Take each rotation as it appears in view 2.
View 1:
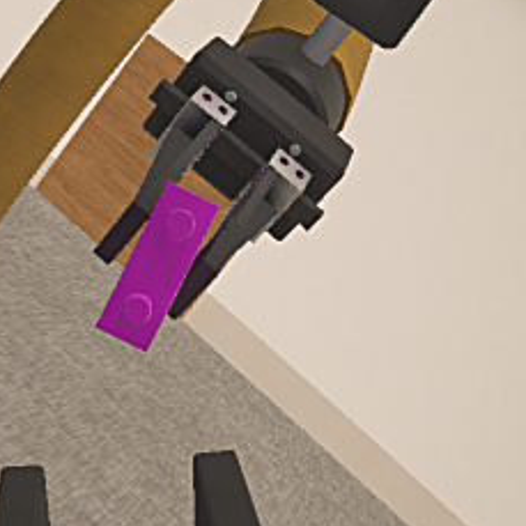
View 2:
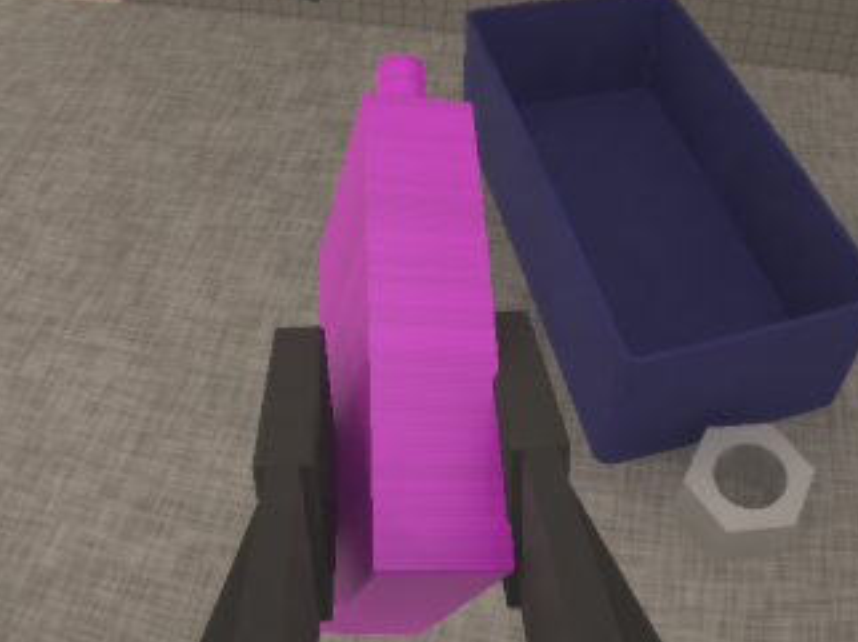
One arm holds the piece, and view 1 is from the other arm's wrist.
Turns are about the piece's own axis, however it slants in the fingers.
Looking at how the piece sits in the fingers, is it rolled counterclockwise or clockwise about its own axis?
Clockwise
